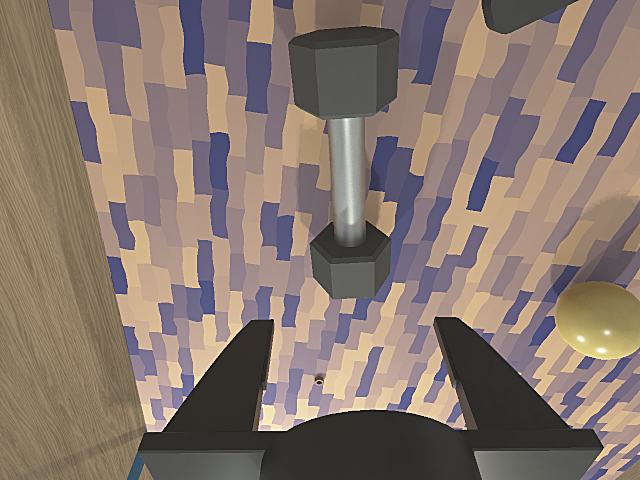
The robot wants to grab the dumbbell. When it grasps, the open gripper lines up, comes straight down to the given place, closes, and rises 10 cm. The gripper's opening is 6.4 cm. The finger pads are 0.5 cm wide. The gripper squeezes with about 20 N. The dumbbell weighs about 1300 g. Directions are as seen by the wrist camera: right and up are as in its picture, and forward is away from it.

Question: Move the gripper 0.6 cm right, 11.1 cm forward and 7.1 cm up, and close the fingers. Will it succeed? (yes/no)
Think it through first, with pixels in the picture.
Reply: Open fingertips: (301, 185) and (395, 183)
Their height above the table: 3.3 cm
Way in: clear.
The fingers overlap it by 0.6 cm from their tips.
They meet a corner or a slope.
That's too steep for friction to hold.
Answer: no
